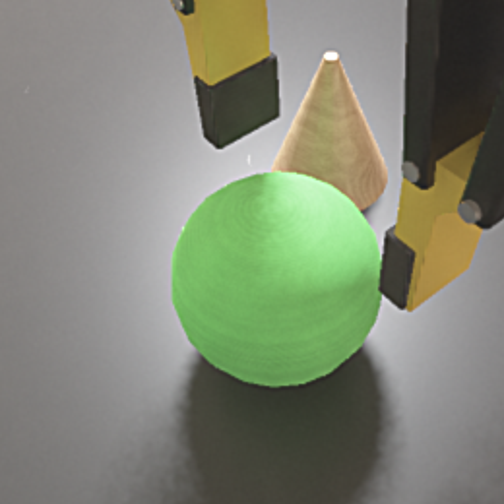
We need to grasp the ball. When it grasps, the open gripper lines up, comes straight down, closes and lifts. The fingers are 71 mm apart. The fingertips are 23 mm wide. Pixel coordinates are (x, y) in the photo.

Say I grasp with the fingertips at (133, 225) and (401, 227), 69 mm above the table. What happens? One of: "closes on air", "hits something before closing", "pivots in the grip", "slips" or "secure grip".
closes on air
